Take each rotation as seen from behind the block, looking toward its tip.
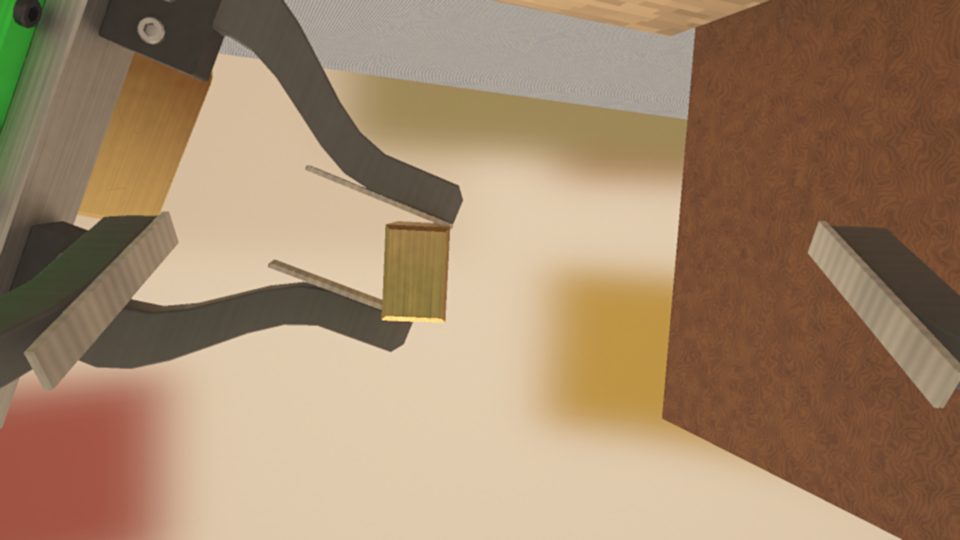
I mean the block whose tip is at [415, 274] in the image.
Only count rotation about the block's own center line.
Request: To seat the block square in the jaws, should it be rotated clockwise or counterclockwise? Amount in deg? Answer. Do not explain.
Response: counterclockwise, 19°
